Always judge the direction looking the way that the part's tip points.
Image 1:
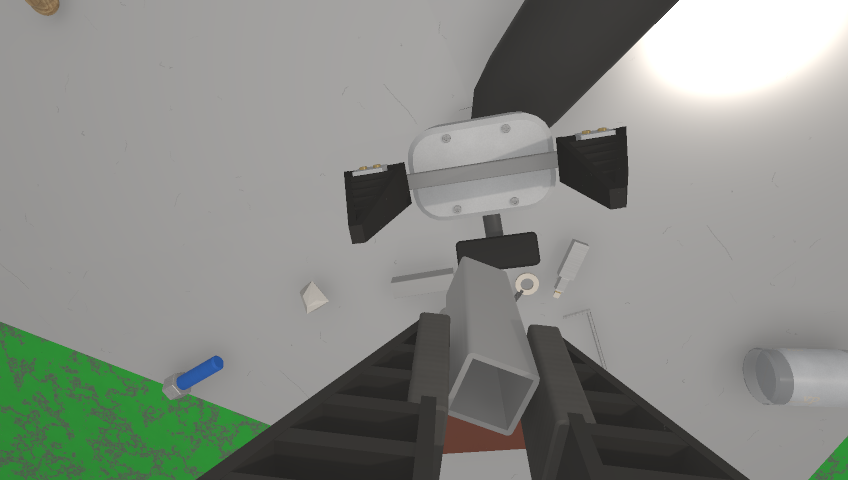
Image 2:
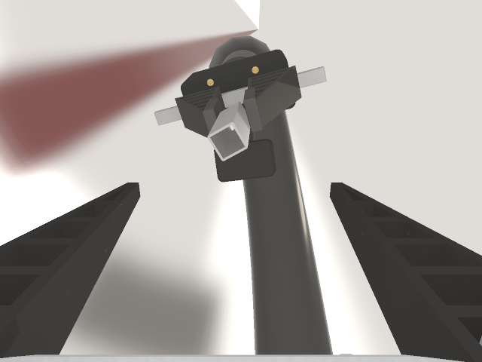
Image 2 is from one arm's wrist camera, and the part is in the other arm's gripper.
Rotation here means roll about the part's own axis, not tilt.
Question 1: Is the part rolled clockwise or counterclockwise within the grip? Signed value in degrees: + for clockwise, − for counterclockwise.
15
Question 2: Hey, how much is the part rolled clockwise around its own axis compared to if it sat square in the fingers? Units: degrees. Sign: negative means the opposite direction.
15
